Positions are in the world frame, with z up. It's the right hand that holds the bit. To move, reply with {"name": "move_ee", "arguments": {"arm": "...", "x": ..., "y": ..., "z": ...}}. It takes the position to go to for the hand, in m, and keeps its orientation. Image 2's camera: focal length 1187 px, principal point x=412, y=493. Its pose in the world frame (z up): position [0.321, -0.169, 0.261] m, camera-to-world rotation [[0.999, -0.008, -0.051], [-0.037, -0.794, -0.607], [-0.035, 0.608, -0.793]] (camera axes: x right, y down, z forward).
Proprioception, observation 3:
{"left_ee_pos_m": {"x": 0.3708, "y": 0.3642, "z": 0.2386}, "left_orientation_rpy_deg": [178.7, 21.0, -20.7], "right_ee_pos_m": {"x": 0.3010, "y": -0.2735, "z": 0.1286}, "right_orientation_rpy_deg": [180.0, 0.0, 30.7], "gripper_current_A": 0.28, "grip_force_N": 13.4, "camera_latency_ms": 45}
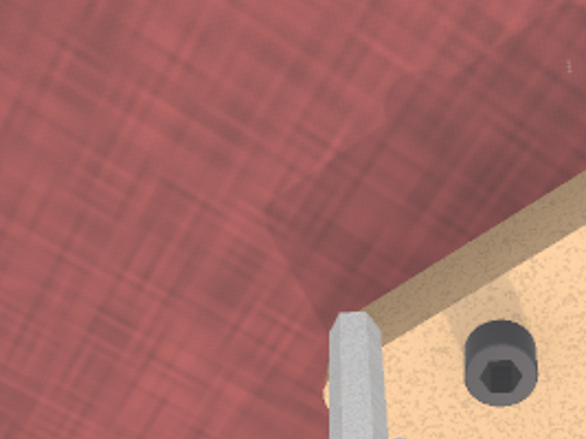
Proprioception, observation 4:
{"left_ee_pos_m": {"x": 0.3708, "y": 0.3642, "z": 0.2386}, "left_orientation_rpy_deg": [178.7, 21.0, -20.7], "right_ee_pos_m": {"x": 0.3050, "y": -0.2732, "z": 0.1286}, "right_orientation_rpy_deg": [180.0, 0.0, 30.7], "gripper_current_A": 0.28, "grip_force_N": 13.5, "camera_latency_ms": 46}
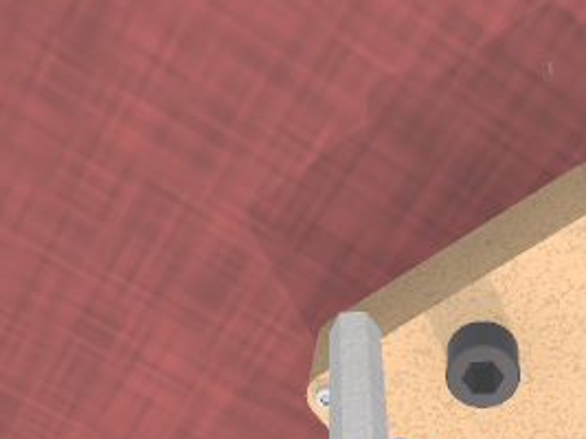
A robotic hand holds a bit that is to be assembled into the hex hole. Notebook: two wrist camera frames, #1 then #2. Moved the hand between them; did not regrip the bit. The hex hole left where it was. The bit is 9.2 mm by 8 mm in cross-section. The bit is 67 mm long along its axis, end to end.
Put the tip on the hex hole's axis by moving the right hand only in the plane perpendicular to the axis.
{"name": "move_ee", "arguments": {"arm": "right", "x": 0.3282, "y": -0.3077, "z": 0.1286}}

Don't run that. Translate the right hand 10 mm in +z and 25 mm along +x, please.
{"name": "move_ee", "arguments": {"arm": "right", "x": 0.3300, "y": -0.2732, "z": 0.1386}}
